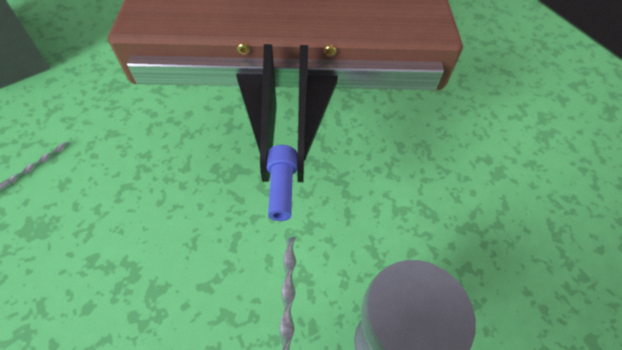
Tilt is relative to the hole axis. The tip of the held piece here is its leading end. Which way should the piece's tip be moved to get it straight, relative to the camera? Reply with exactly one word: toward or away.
toward
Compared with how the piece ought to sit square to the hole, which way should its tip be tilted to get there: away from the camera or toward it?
Toward it
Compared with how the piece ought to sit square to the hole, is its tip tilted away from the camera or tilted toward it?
Away from the camera
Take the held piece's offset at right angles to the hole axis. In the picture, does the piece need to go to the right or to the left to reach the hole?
It needs to go to the left.
